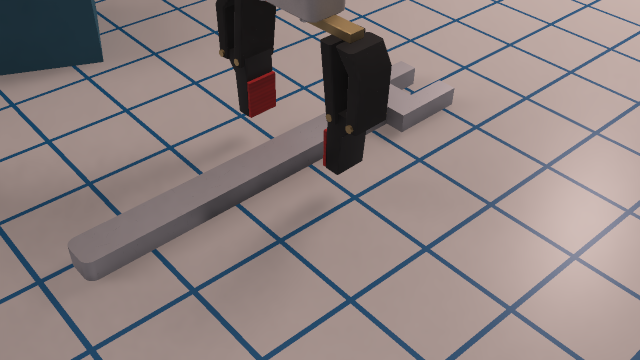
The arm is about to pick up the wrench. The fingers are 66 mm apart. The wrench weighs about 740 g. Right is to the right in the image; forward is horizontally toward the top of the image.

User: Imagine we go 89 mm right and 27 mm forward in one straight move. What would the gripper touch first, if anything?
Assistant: Nothing
